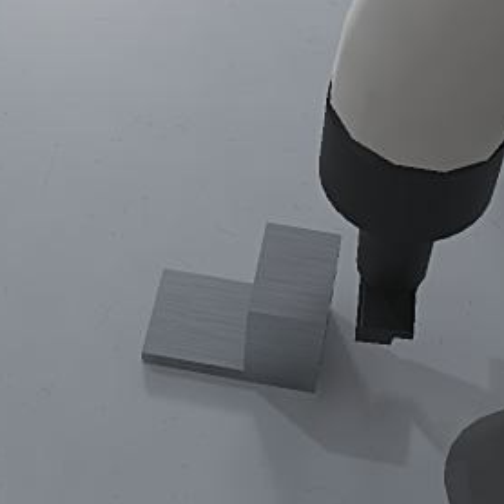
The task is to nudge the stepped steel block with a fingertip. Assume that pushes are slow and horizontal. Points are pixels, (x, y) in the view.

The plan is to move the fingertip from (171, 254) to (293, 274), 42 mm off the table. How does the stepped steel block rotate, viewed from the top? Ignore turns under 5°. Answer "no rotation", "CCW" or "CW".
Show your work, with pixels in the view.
In the view, it goes mostly right.
The center of mass is at (274, 311). Projected to the push's height, it's at (276, 295).
The push's line passes above the center of mass.
Pushing right, above the center of mass, turns it clockwise.
Answer: CW
